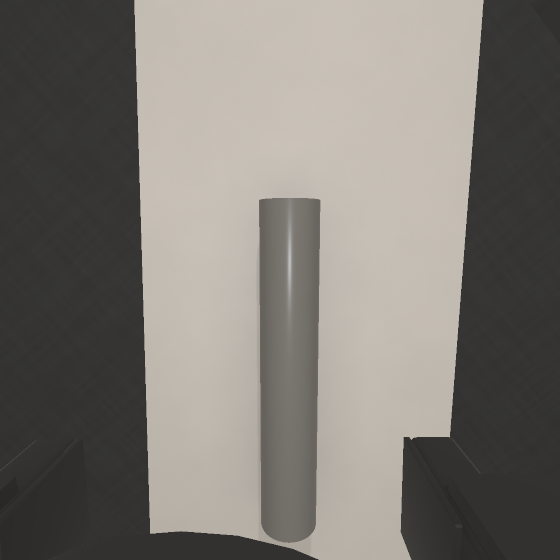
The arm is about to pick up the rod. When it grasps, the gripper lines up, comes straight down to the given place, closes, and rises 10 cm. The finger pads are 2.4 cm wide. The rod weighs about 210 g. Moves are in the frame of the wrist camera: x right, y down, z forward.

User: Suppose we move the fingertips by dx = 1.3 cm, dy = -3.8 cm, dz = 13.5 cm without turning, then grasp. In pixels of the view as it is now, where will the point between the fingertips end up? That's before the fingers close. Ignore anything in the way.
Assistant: (287, 295)

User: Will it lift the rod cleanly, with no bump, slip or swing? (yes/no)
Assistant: no

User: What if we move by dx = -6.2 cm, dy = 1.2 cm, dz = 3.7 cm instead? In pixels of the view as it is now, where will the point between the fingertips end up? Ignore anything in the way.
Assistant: (67, 462)

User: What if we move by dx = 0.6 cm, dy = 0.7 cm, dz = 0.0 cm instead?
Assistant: (270, 516)
